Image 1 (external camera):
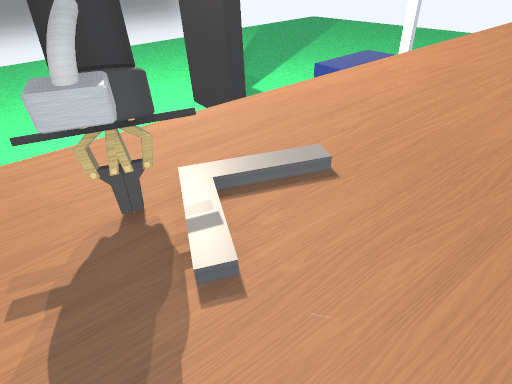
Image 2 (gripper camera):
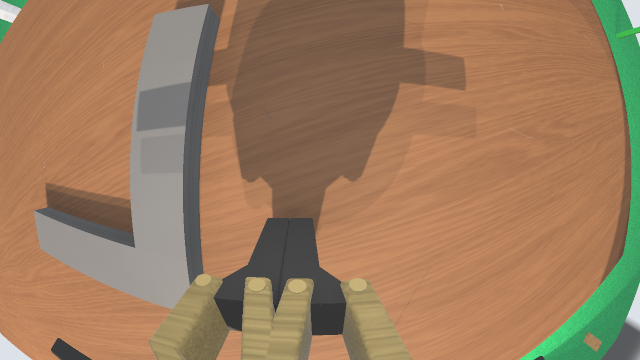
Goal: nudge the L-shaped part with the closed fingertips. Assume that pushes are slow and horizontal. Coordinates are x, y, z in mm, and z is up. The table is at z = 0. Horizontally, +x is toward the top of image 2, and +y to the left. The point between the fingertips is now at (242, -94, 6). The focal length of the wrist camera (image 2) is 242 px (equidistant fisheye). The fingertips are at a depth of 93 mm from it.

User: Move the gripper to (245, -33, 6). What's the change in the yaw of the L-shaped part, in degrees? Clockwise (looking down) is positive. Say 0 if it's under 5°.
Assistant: 0

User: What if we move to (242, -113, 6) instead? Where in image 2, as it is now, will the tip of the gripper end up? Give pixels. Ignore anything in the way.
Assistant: (339, 235)

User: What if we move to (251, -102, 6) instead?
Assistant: (310, 211)
